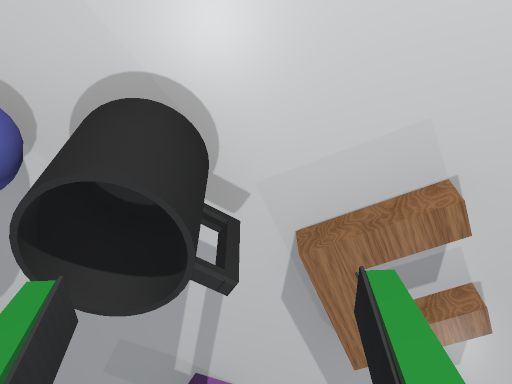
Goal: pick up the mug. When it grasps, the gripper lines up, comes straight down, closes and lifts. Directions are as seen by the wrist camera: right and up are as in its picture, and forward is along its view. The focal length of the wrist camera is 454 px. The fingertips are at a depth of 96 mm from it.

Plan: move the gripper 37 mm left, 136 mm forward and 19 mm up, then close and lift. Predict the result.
It's held firmly, and lifts cleanly.
